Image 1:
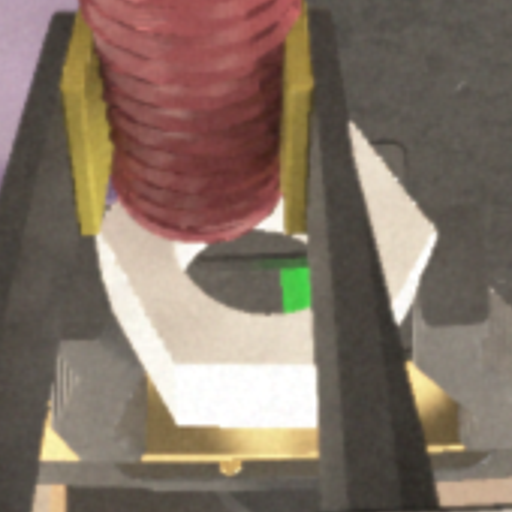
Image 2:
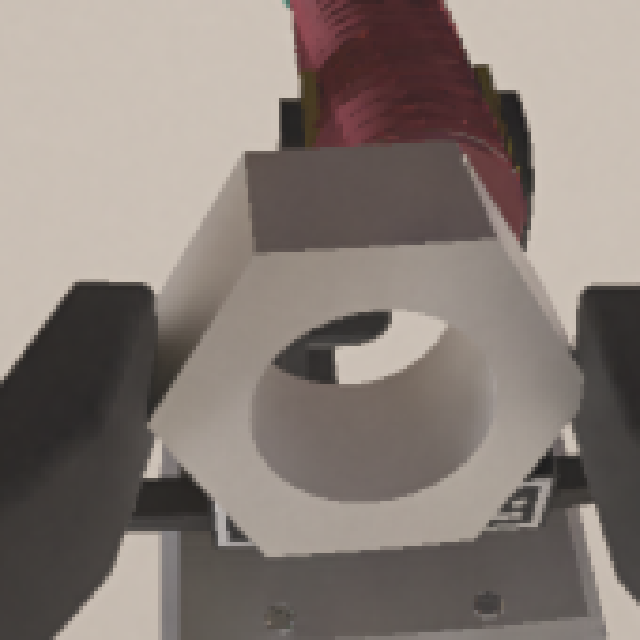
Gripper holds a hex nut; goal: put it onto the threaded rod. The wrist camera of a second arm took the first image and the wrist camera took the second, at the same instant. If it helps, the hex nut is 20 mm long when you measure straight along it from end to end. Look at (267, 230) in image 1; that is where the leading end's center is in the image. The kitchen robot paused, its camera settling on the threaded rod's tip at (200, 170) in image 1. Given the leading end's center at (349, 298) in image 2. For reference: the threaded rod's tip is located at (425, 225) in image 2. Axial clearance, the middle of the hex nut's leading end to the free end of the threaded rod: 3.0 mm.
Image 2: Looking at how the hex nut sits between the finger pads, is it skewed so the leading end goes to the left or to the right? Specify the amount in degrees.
8° left
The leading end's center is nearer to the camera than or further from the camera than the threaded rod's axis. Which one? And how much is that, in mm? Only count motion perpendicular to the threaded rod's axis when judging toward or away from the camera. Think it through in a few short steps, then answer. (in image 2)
Leading end at (349, 298), threaded rod at (425, 225)
Gap along the axis ≈ 3.0 mm
Pushed straight on, it lands at (346, 283)
Its miss has a component of 40.1 px further from the camera
Scale that way ≈ 7.41 px/mm
Offset = 40.1 / 7.41 = 5.4 mm
Final answer: 5.4 mm further
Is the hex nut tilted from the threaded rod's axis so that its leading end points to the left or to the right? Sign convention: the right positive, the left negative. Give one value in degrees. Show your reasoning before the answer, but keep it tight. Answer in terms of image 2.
Leading end at (349, 298)
20 mm back along its center line: (374, 409)
If it were straight, that would be at (367, 412)
The difference has a component of 7.4 px to the right
At about 10.22 px/mm, that's 7.4 / 10.22 = 0.7 mm
Its back end leans asin(0.7 / 20) = 2° that way, so its leading end points to the left
Final answer: -2
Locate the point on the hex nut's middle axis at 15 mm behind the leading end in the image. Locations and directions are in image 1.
(261, 284)
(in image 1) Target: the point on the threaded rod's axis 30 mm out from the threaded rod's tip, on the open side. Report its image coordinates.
(206, 281)
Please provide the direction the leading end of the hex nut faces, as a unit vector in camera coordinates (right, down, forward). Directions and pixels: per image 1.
[-0.02, -0.64, -0.77]
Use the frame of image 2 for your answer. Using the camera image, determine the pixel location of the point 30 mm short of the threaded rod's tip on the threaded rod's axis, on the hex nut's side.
(470, 395)
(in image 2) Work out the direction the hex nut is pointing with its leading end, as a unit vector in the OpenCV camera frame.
[-0.12, -0.35, 0.93]
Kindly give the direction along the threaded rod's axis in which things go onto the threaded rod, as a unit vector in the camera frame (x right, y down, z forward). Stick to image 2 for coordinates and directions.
[-0.08, -0.37, 0.93]
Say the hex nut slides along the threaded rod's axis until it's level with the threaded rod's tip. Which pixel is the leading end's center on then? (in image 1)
(267, 217)
